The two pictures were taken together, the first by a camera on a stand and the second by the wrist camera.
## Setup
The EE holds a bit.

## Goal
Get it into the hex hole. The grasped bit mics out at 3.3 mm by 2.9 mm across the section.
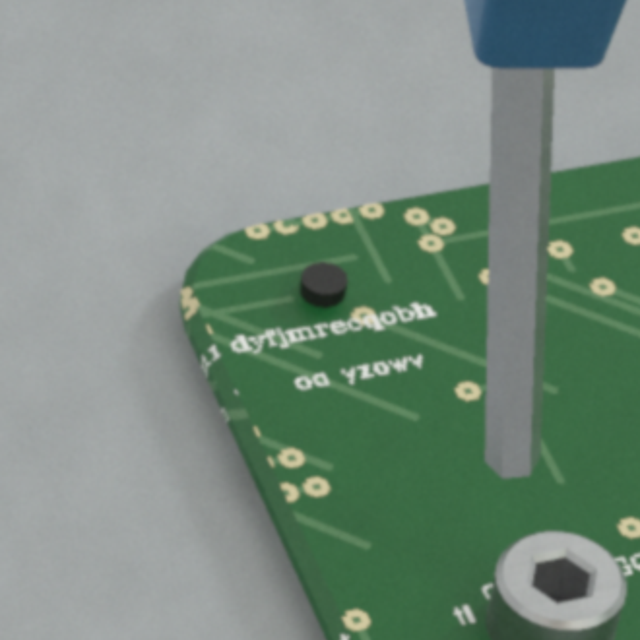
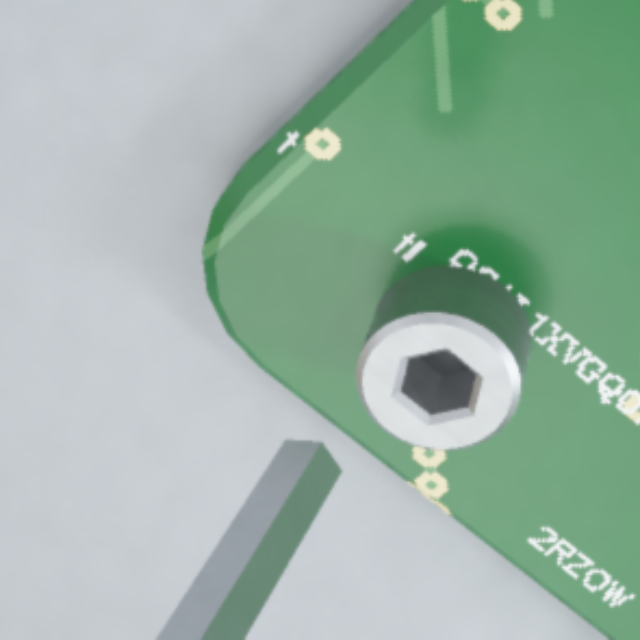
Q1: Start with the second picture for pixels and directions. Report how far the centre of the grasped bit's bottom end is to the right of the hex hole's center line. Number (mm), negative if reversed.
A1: -5
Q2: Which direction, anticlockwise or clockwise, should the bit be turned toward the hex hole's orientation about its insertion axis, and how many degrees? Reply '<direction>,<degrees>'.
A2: anticlockwise,14
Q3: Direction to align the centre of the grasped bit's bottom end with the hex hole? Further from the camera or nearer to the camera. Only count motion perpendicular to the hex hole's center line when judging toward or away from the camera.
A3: further
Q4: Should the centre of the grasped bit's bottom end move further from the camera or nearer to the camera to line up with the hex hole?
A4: further
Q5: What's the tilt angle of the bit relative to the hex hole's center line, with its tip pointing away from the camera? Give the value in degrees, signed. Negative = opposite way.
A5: 3
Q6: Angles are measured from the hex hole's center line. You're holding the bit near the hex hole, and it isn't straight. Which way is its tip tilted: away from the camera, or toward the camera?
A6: away
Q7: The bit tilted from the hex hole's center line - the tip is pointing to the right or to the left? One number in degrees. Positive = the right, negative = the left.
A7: 7
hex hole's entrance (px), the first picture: [562, 575]
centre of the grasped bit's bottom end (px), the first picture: [512, 461]
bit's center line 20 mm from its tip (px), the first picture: [519, 226]
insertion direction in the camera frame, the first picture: [-0.03, 0.67, 0.75]
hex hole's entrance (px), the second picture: [437, 387]
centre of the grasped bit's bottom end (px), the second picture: [307, 466]
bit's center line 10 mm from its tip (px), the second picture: [230, 592]
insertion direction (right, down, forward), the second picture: [0.00, -0.45, 0.89]
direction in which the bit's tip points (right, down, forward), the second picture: [0.09, -0.36, 0.93]
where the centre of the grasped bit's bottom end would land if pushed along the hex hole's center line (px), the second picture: [357, 323]
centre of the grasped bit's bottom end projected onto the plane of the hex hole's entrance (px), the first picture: [485, 591]
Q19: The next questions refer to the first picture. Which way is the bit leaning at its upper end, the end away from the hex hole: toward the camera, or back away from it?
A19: Toward the camera
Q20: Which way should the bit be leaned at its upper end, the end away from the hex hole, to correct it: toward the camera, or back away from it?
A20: Back away from it
